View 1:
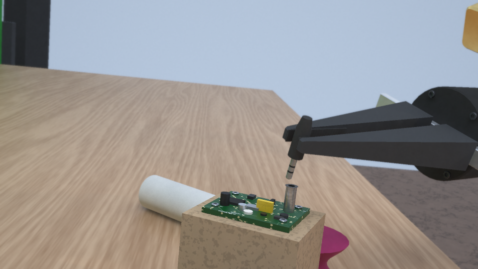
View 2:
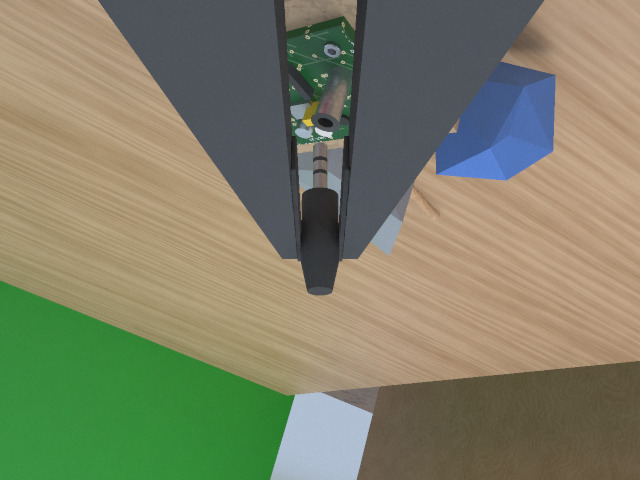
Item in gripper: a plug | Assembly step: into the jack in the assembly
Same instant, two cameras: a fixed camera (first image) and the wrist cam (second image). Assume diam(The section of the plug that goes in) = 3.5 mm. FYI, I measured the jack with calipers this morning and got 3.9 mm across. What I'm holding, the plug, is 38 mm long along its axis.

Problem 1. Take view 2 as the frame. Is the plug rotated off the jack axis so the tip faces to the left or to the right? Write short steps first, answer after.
Tip at (320,144)
30 mm back along its center line: (319,259)
If it were straight, that would be at (284,254)
The difference has a component of 35.5 px to the right
At about 4.44 px/mm, that's 35.5 / 4.44 = 8.0 mm
Its back end leans asin(8.0 / 30) = 15° that way, so its tip points to the left
=> left
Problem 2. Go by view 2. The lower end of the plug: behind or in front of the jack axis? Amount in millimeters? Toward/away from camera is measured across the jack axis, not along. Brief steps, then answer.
View 2: tip at (320,144), jack at (325,122)
View 1: tip at (288,178), jack at (291,185)
Let g be the gap along the axis, d the offset away from view 2's camera, and s the offset to the right in view 2
s ≈ 0.5 mm
In view 2 it looks 5.5 mm out along the axis: 0.84 g + 0.55 d = 5.5
In view 1 it looks -2.3 mm across the axis (right is positive): -0.86 d + 0.51 s = -2.3
Solving: g = 4.6 mm, d = 3.0 mm
=> 3.0 mm behind
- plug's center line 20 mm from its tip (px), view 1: (298,146)
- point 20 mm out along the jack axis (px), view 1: (295,151)
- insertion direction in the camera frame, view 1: [-0.10, 0.98, 0.18]
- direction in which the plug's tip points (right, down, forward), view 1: [-0.23, 0.89, 0.40]
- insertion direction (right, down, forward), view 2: [0.27, -0.87, 0.40]
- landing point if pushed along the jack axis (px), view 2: (325,129)
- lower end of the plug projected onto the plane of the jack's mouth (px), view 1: (287,186)
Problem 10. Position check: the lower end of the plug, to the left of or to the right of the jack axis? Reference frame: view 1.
left
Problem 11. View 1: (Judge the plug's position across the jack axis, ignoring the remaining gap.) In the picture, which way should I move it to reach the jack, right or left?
right
